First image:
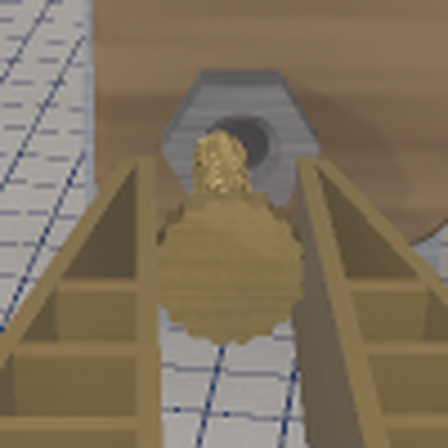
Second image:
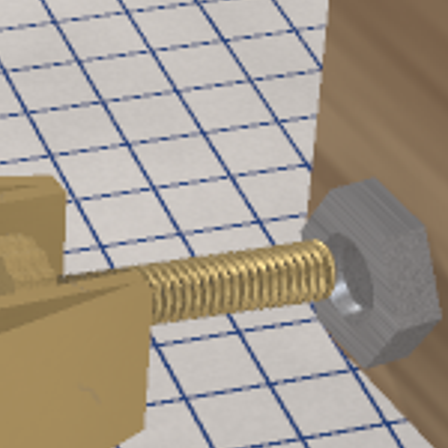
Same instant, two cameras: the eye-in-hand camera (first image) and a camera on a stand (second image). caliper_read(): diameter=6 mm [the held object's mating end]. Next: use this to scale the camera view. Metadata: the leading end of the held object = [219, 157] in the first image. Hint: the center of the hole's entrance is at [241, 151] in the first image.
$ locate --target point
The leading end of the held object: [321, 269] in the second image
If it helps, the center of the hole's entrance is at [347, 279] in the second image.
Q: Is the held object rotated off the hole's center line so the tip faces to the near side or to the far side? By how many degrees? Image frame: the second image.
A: 4° to the far side
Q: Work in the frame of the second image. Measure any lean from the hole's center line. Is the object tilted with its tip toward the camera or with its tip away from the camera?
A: It's tilted 4° with its tip away from the camera.
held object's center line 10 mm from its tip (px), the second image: [230, 282]
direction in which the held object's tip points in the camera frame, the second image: [0.90, -0.13, 0.42]
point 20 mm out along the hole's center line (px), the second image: [163, 332]
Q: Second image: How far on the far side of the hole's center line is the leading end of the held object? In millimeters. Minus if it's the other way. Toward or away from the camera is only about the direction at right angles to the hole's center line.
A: +1.9
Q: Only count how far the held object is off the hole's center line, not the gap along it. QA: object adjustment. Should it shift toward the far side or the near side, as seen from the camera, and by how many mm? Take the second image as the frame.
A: Near side, 1.9 mm
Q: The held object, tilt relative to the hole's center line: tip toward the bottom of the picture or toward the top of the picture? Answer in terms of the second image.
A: down
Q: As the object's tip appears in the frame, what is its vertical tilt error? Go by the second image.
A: Tip tilted down
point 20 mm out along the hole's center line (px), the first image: [251, 235]
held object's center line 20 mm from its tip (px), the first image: [224, 217]
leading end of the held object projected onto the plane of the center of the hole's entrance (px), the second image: [334, 266]
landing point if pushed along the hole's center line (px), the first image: [218, 151]
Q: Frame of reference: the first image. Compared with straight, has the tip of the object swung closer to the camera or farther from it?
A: farther
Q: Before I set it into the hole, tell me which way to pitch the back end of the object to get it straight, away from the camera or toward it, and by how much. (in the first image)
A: Away from the camera by 8°
